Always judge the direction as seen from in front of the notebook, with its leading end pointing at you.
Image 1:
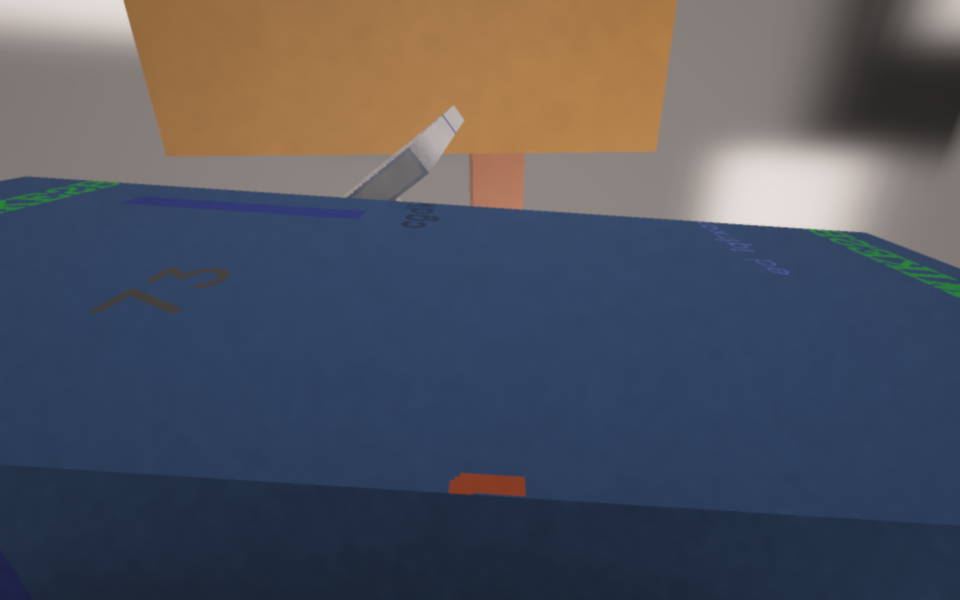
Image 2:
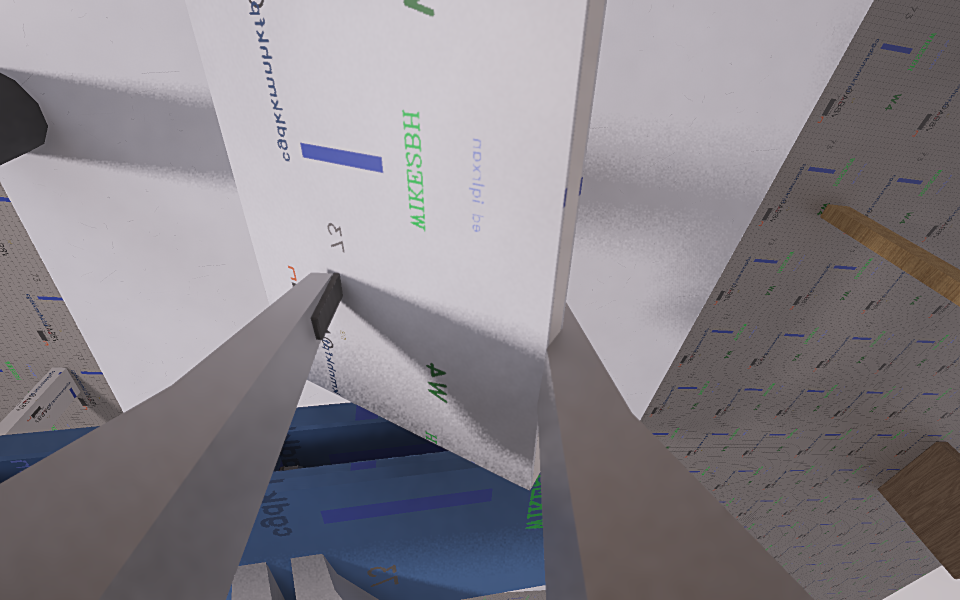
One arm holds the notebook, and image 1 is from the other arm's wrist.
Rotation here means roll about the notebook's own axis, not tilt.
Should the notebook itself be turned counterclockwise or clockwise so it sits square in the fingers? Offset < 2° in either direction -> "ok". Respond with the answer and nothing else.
clockwise
